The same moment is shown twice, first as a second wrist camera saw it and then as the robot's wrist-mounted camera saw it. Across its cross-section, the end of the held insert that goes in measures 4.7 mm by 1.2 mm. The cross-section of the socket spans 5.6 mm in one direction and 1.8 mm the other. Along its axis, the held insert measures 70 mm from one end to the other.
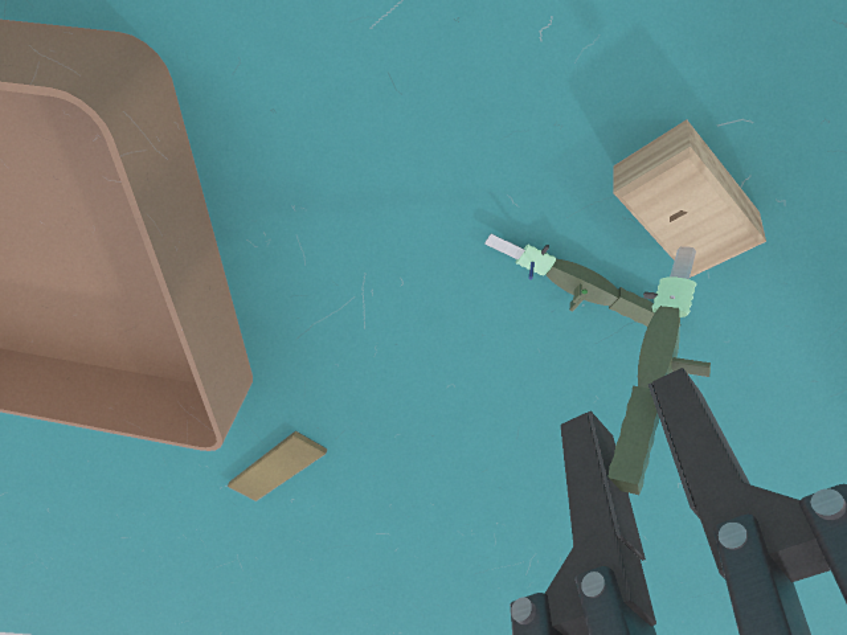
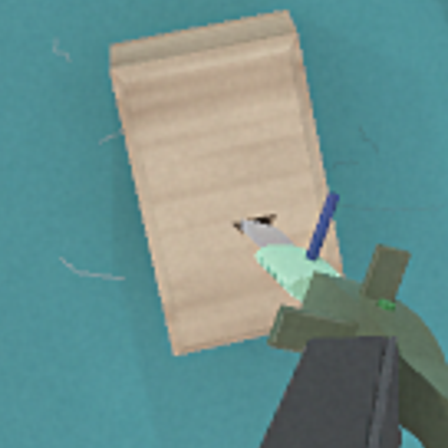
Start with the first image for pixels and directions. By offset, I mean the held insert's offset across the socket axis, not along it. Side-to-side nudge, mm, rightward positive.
-2 mm
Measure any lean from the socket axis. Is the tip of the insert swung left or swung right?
It's swung right.
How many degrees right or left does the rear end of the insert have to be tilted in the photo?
14° right.
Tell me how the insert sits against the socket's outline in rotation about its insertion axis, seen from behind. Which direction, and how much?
Clockwise, 31 degrees
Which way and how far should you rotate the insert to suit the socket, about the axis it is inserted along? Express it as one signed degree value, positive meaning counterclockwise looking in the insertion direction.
+31°
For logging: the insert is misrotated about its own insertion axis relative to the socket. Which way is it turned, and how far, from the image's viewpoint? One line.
clockwise 31 degrees
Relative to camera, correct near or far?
Near
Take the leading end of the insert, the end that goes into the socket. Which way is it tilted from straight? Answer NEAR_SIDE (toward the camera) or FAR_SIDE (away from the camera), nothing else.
NEAR_SIDE
